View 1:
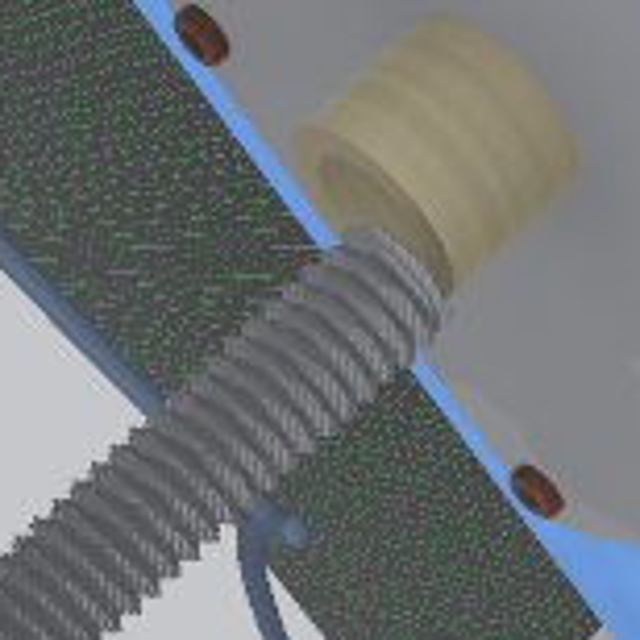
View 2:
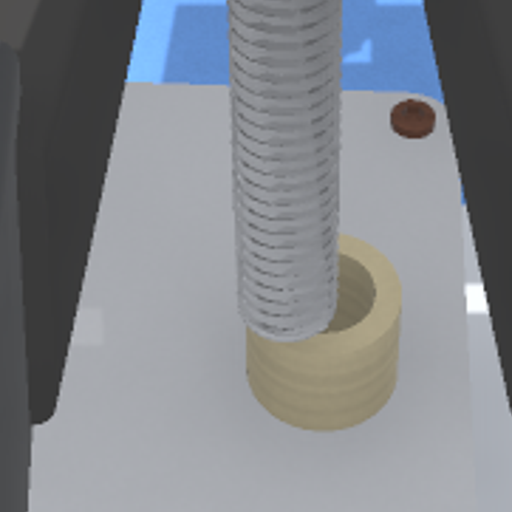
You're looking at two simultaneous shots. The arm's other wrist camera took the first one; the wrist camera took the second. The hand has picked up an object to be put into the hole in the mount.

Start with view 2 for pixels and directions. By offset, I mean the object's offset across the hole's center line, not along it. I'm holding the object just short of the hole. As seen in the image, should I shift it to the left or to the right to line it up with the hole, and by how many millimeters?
To the right, 3.6 mm

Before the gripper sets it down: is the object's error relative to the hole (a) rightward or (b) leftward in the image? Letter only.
b

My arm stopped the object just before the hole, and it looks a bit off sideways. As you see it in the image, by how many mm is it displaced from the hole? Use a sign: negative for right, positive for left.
+3.6 mm

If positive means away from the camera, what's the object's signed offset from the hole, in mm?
-3.7 mm

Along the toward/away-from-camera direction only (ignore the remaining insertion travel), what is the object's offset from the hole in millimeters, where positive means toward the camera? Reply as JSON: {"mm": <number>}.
{"mm": 3.7}

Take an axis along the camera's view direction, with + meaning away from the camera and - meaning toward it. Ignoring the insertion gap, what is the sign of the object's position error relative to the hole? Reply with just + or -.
-
